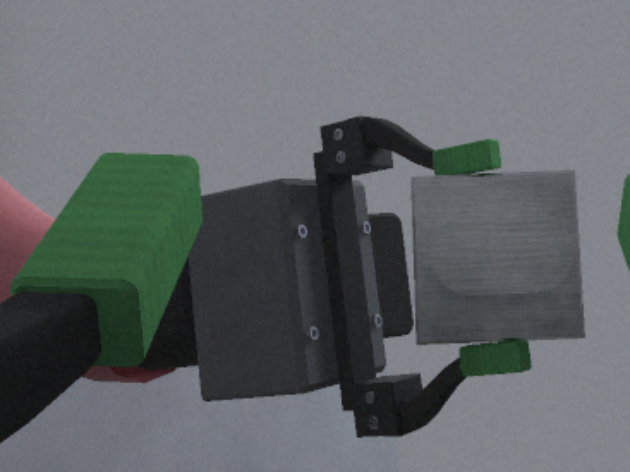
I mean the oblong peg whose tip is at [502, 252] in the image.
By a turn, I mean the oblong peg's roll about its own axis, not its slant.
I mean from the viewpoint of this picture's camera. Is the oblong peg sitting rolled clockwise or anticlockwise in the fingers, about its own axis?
Clockwise

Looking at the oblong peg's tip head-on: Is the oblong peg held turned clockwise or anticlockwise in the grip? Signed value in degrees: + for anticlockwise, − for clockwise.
-6
